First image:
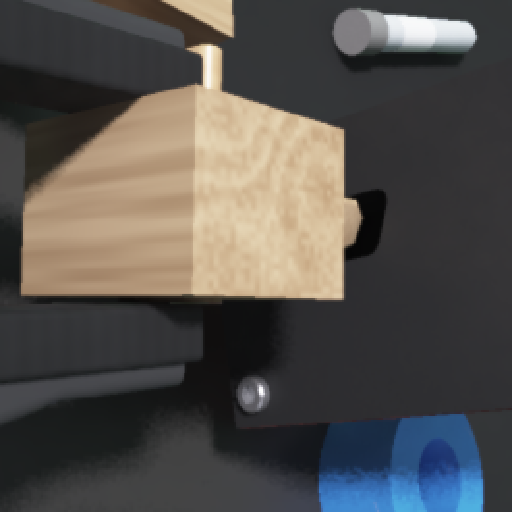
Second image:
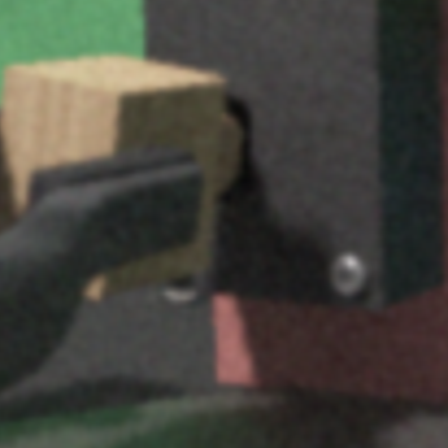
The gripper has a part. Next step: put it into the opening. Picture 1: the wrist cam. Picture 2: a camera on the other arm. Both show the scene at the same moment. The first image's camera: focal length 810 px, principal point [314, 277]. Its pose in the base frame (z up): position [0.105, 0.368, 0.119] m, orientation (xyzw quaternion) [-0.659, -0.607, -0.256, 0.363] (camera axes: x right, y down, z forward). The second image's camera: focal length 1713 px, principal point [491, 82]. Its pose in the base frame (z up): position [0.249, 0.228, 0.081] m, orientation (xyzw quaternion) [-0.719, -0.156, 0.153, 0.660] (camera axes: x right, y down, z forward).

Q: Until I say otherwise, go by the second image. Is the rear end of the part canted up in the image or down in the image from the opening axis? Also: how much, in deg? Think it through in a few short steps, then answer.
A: Tip at [228, 148]
10 mm back along its center line: [191, 155]
If it were straight, that would be at [193, 155]
The difference has a component of 0.5 px up in the image
At about 6.11 px/mm, that's 0.5 / 6.11 = 0.1 mm
Its rear end leans asin(0.1 / 10) = 1° that way, so its tip points down in the image
Answer: Up, 1 degree
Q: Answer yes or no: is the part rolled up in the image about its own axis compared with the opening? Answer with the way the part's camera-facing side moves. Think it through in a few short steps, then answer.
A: Across its tip, its midline runs from [224, 181] to [231, 116]
Matched to the opening, that would run from [228, 182] to [227, 115]
So it's rolled about 9° down in the image
Answer: No
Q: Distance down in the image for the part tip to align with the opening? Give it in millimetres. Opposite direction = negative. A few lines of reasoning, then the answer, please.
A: Tip at [228, 148], opening at [229, 147]
Gap along the axis ≈ 0.3 mm
Pushed straight in, it lands at [229, 148]
Its miss has a component of 1.2 px down in the image
Scale that way ≈ 5.92 px/mm
Offset = 1.2 / 5.92 = 0.2 mm
Answer: -0.2
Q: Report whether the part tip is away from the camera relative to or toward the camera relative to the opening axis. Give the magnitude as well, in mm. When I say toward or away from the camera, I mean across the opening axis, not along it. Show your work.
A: The second image: tip at [228, 148], opening at [229, 147]
The first image: tip at [330, 232], opening at [333, 232]
Let g be the gap along the axis, d the offset away from the second image's camera, and s the offset downward in the second image
s ≈ 0.2 mm
In the second image it looks 0.2 mm out along the axis: 0.57 g + 0.82 d = 0.2
In the first image it looks 0.0 mm across the axis (down is positive): -0.89 d + 0.45 s = 0.0
Solving: g = 0.2 mm, d = 0.1 mm
Answer: Away, 0.1 mm
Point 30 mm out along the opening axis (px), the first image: [190, 221]
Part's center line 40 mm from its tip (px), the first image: [122, 203]
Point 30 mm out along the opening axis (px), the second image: [118, 169]
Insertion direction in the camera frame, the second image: [0.43, -0.08, 0.90]
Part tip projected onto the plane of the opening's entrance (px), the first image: [331, 232]
